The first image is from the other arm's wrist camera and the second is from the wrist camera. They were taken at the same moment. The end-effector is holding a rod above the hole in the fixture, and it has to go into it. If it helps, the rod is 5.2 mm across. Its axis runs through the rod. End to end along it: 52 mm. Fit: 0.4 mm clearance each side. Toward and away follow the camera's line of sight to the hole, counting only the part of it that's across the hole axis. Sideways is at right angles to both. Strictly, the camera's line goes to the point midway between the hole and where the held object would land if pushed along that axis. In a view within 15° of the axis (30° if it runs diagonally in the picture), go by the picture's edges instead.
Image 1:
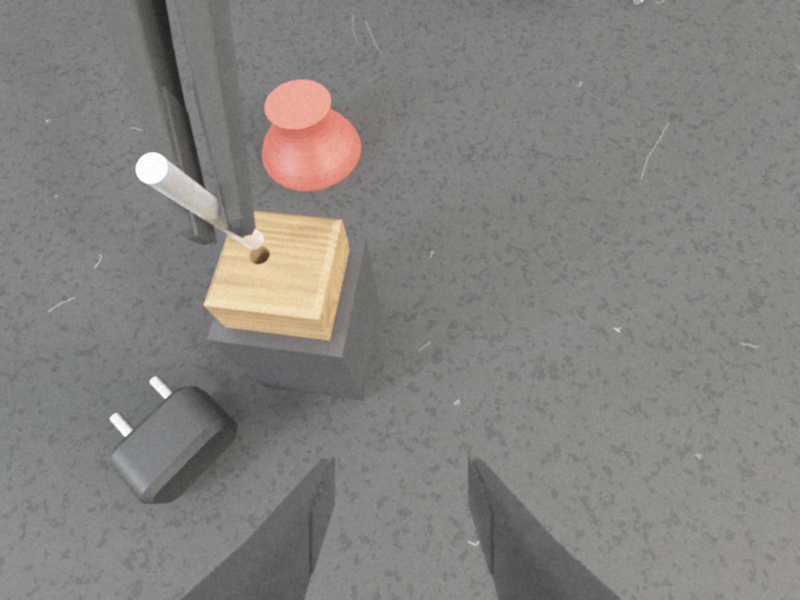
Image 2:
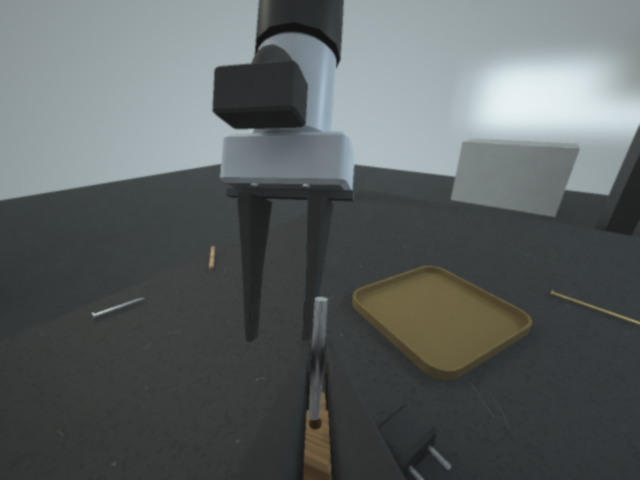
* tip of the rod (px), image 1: [254, 240]
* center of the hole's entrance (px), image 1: [259, 255]
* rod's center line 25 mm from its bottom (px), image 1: [217, 214]
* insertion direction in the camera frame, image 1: [0.04, 0.41, 0.91]
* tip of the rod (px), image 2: [313, 415]
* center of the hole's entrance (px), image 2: [315, 422]
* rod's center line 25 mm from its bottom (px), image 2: [317, 361]
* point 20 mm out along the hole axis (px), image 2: [315, 391]
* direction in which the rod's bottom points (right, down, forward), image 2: [-0.06, 0.99, 0.13]
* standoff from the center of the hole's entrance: 6.4 mm
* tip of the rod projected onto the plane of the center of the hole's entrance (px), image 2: [313, 425]
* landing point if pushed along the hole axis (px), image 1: [261, 251]
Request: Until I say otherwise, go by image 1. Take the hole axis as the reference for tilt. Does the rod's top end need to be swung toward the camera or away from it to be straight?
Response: The top end needs to be swung away from the camera.
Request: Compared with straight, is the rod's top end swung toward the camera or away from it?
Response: The top end is swung toward the camera.
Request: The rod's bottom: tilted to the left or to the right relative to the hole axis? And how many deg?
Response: 9.3° right
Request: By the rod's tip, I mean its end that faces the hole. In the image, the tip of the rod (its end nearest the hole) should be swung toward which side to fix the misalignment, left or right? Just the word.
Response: left
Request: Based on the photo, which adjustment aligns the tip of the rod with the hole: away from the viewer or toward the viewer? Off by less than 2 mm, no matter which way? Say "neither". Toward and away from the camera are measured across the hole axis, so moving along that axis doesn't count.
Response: neither
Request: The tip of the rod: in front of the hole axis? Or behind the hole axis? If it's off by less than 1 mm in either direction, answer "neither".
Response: neither
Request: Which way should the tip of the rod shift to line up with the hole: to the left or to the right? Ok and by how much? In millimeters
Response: 1.0 mm left
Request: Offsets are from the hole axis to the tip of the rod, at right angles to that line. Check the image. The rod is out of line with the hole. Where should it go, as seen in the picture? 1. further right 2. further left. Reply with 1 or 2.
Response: 2
